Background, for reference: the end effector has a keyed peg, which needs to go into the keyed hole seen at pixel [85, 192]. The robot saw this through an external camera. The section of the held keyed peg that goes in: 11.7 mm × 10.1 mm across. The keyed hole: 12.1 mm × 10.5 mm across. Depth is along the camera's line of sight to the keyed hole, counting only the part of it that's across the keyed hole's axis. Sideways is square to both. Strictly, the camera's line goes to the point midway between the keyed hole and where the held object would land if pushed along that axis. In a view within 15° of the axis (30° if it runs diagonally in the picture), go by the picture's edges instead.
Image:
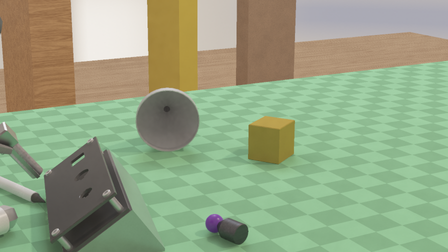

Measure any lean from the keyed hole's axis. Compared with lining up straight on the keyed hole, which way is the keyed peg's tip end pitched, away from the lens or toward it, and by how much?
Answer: Away from the lens, 12°

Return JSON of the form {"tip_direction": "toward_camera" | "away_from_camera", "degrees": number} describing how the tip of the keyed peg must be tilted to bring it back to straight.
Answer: {"tip_direction": "toward_camera", "degrees": 12}

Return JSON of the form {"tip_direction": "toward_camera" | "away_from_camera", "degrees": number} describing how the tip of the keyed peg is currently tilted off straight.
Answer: {"tip_direction": "away_from_camera", "degrees": 12}

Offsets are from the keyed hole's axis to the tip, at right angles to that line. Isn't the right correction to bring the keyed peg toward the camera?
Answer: Yes

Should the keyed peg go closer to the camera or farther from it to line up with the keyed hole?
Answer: Closer

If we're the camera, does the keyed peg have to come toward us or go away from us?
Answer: toward us

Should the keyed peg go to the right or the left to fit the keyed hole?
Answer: It should go to the right.
